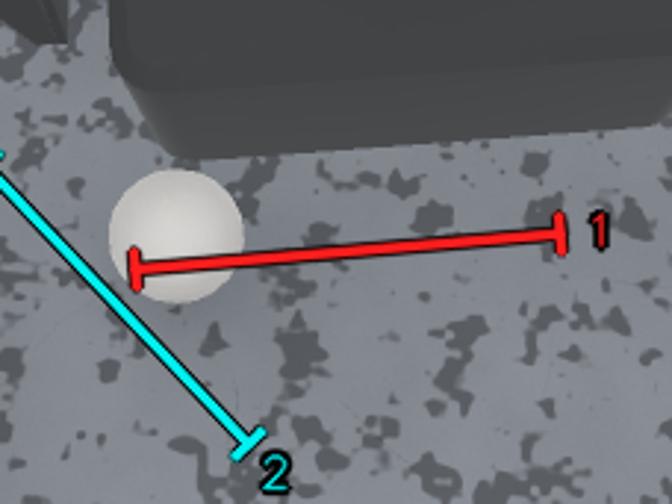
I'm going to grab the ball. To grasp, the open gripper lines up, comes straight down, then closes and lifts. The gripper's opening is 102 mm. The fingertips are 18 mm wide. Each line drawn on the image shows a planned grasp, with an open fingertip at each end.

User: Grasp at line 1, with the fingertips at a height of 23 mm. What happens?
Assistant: A finger hits the ball on the way in.
